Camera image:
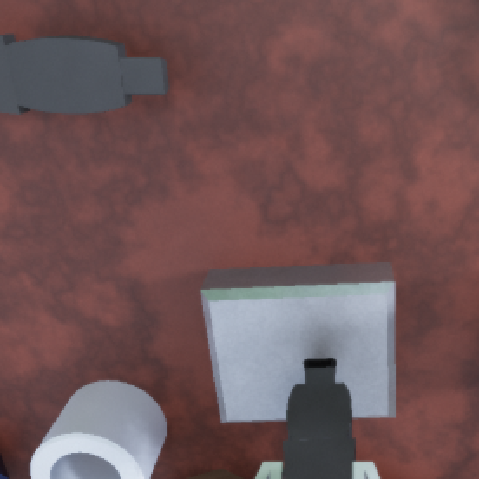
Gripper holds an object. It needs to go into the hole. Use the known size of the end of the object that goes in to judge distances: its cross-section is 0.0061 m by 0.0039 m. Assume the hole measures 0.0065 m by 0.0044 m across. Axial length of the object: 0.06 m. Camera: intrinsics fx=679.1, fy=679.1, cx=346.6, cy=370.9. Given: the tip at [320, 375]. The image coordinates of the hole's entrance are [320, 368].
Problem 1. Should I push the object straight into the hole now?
Yes. It's lined up and straight, so push it straight in.
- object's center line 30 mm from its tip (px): [319, 463]
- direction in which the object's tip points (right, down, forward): [-0.03, -0.49, 0.87]
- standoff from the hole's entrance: 2.9 mm
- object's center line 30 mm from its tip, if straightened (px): [315, 463]
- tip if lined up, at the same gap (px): [319, 375]
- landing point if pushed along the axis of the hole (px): [320, 368]
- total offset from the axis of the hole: 0.2 mm
